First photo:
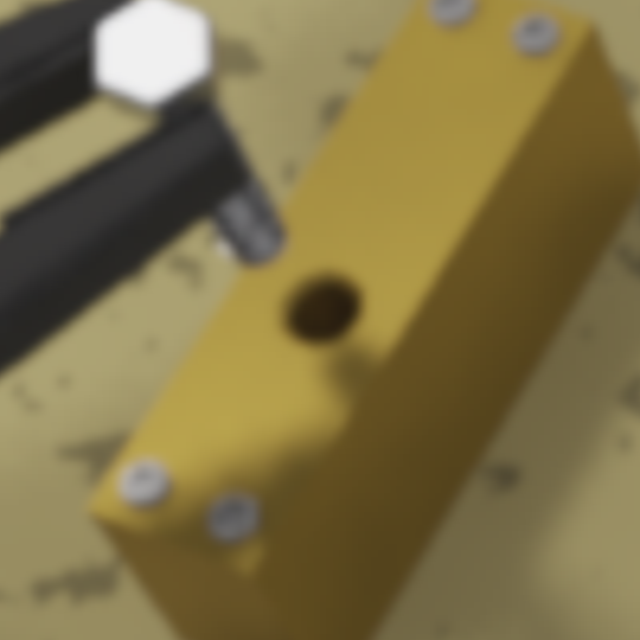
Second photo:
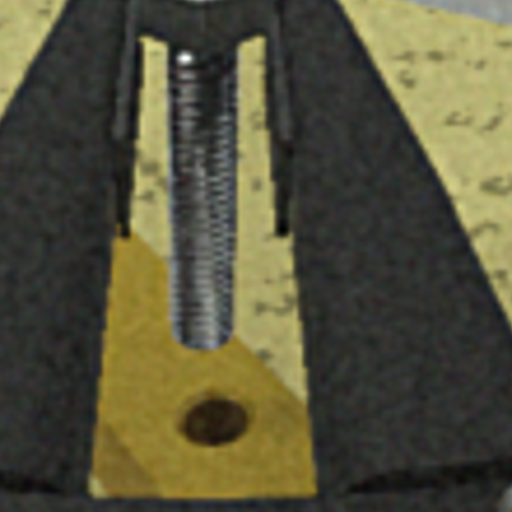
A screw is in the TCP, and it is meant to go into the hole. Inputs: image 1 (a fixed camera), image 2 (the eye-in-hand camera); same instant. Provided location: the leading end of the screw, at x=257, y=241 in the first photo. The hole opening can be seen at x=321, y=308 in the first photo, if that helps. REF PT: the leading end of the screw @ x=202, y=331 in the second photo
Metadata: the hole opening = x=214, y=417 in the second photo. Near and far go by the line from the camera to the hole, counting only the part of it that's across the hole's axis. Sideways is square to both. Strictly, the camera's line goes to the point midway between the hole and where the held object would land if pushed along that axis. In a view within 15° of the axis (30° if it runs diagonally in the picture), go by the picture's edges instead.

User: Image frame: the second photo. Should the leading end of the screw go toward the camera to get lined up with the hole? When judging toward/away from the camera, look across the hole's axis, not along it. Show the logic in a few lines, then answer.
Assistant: The second photo: bottom at x=202, y=331, hole at x=214, y=417
The first photo: bottom at x=257, y=241, hole at x=321, y=308
Let g be the gap along the axis, d the offset away from the second photo's camera, and s the offset to the right in the second photo
s ≈ 0.8 mm
In the second photo it looks 11.4 mm out along the axis: 0.62 g + 0.79 d = 11.4
In the first photo it looks -2.8 mm across the axis (right is positive): 0.98 d + 0.21 s = -2.8
Solving: g = 22.2 mm, d = -3.0 mm
Answer: no
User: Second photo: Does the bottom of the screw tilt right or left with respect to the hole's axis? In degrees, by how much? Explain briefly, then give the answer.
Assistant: Bottom at x=202, y=331
30 mm back along its center line: x=202, y=151
If it were straight, that would be at x=167, y=152
The difference has a component of 35.1 px right
At about 9.19 px/mm, that's 35.1 / 9.19 = 3.8 mm
Its top leans asin(3.8 / 30) = 7° that way, so its bottom points left
Answer: left, 7°
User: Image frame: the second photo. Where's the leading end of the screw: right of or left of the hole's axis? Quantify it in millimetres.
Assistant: right, 0.8 mm
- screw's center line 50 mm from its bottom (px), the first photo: x=161, y=65
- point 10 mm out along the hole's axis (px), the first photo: x=300, y=270
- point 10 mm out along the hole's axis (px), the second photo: x=205, y=374
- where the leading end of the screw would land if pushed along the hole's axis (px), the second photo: x=224, y=431
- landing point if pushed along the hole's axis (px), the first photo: x=306, y=327
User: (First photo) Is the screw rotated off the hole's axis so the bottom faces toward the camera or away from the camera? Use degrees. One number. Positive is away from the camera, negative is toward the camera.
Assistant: 7
